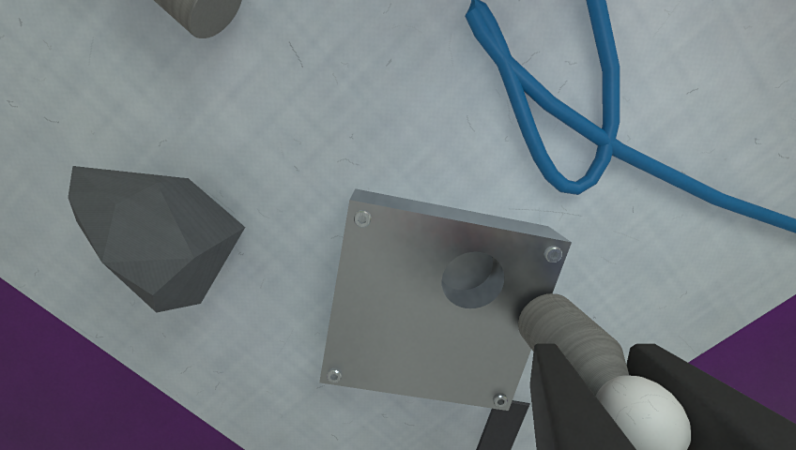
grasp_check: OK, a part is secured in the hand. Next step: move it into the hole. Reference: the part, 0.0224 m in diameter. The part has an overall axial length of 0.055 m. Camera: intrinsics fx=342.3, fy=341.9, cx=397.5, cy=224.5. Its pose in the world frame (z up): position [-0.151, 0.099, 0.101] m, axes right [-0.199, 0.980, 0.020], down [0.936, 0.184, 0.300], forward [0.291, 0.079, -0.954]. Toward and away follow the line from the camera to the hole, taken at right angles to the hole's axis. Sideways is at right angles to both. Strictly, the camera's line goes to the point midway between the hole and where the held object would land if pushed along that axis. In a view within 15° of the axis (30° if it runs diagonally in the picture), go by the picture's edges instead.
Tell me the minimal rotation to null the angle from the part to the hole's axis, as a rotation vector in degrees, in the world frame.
[5, 1, 0]
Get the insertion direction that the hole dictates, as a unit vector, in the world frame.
[0.00, 0.00, -1.00]
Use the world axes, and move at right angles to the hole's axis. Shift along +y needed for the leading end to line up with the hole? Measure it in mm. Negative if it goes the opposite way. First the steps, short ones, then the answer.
Move right ≈ -14.9 mm, along [-0.71, 0.70, 0.00]
Move farther from the camera ≈ -28.9 mm, along [0.70, 0.71, 0.00]
y: -14.9 × 0.7 + -28.9 × 0.71 = -30.9 mm
Final answer: -30.9
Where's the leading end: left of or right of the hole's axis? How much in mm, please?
right, 14.9 mm
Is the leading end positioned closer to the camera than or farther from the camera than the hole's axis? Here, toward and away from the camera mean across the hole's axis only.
farther
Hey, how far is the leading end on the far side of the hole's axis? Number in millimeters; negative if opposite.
28.9
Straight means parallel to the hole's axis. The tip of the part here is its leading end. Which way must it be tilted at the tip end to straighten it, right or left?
right
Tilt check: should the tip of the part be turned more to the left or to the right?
right
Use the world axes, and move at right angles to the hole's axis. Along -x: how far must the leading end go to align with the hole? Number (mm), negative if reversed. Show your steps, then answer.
Move right ≈ -14.9 mm, along [-0.71, 0.70, 0.00]
Move farther from the camera ≈ -28.9 mm, along [0.70, 0.71, 0.00]
x: -14.9 × -0.71 + -28.9 × 0.7 = -9.7 mm
Final answer: 9.7
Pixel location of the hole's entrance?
(473, 281)
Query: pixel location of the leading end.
(545, 319)
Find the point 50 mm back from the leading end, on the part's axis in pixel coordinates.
(654, 434)
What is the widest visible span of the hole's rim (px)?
63 px
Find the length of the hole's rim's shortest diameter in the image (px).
56 px
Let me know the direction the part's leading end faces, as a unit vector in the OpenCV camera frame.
[-0.11, -0.30, 0.95]
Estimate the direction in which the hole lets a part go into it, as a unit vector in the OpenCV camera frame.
[-0.02, -0.30, 0.95]
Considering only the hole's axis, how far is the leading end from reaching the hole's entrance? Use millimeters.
1.6 mm
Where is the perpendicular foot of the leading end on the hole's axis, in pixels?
(474, 283)
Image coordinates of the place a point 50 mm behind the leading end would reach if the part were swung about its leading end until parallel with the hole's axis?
(635, 435)
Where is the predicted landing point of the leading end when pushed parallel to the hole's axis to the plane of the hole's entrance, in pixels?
(544, 316)
